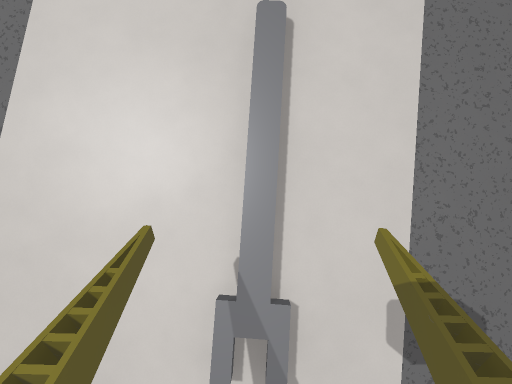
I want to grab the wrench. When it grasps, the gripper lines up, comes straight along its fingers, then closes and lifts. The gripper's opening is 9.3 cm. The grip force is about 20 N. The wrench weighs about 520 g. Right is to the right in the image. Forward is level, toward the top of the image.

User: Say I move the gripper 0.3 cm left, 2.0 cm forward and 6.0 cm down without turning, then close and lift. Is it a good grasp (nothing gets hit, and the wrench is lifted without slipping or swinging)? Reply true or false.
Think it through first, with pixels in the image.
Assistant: Open fingertips: (187, 198) and (331, 199)
Their height above the table: 0.3 cm
Way in: clear.
The fingers overlap it by 1.4 cm from their tips.
Width at the pads: 2.0 cm
Once gripped, the pads press on it head-on.
Weight: about 520 g
Center of mass: (260, 196)
The pads can hold that.
Answer: true

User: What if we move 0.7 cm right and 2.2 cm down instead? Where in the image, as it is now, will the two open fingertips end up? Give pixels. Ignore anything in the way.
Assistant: (185, 230) and (373, 233)

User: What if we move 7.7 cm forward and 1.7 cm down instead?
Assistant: (173, 80) and (354, 79)

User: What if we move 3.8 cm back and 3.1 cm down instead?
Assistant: (174, 303) and (354, 307)
